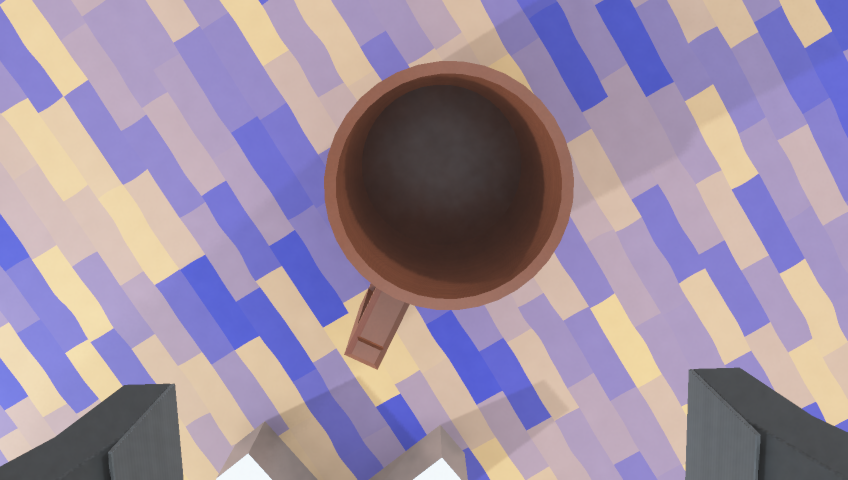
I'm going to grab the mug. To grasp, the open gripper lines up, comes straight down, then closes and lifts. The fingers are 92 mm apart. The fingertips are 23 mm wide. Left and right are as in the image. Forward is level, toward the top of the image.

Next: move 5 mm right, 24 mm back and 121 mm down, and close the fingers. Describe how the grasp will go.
It's held firmly, and lifts cleanly.
